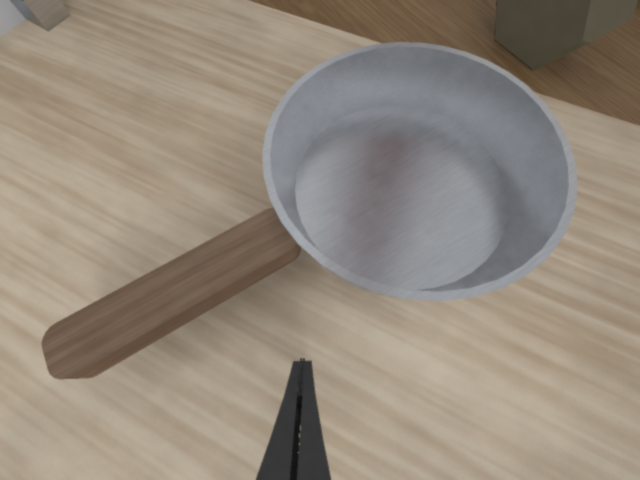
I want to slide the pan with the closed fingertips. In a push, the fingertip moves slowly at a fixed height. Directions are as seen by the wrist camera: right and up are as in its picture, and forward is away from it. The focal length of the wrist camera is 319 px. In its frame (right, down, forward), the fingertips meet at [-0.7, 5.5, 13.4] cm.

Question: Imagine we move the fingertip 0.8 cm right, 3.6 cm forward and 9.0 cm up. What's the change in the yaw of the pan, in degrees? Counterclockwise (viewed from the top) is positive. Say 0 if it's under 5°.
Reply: -31
